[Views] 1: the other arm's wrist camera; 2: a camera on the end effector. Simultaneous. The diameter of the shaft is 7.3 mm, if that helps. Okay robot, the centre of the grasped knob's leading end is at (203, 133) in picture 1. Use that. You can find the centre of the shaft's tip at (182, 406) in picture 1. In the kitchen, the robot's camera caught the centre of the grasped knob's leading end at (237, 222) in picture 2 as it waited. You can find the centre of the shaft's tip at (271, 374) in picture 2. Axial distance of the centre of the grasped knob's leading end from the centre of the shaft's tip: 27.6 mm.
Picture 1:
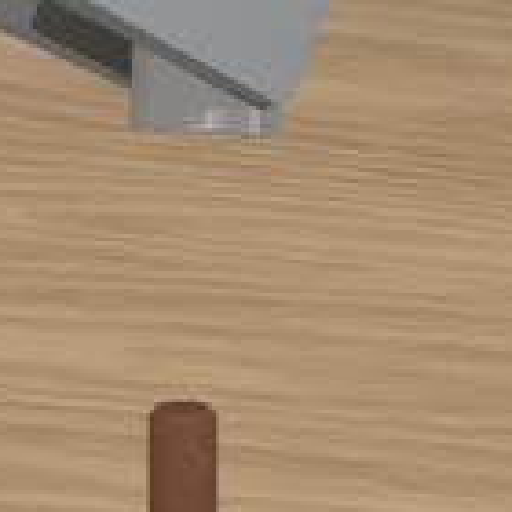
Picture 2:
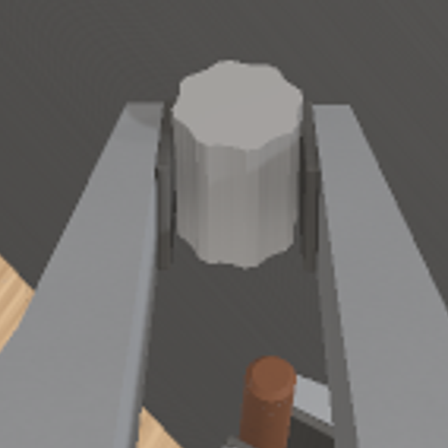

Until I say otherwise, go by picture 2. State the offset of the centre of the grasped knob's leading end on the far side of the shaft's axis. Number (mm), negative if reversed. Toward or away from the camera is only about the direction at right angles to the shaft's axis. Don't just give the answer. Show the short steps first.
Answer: Picture 2: leading end at (237, 222), shaft at (271, 374)
Picture 1: leading end at (203, 133), shaft at (182, 406)
Let g be the gap along the axis, d the offset away from picture 2's camera, and s the offset to the right in picture 2
s ≈ -6.7 mm
In picture 2 it looks 18.3 mm out along the axis: 0.52 g + 0.85 d + 0.03 s = 18.3
In picture 1 it looks 28.7 mm out along the axis: 0.97 g + 0.08 d - 0.22 s = 28.7
Solving: g = 27.7 mm, d = 4.8 mm
=> 4.8
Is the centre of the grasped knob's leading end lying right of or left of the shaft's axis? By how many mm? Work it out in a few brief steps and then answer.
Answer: Leading end at (237, 222), shaft at (271, 374)
Gap along the axis ≈ 27.6 mm
Pushed straight on, it lands at (227, 339)
Its miss has a component of 47.0 px left
Scale that way ≈ 7.02 px/mm
Offset = 47.0 / 7.02 = 6.7 mm
=> Left, 6.7 mm
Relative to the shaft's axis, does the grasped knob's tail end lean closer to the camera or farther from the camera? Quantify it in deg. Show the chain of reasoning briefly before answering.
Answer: If it were straight, the grasped knob would be seen about 37° from end-on
It's seen about 42° from end-on
Its tail end leans 42 - 37 = 5° farther from the camera, so its leading end points closer to the camera
=> Farther, 5 degrees
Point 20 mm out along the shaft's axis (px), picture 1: (182, 214)
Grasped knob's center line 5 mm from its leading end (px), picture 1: (206, 84)
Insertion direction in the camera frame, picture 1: [0.00, 0.97, 0.26]
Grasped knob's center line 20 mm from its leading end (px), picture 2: (237, 109)
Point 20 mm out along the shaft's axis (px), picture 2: (281, 293)
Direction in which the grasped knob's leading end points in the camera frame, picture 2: [0.01, 0.77, 0.64]
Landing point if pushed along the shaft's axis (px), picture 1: (202, 389)
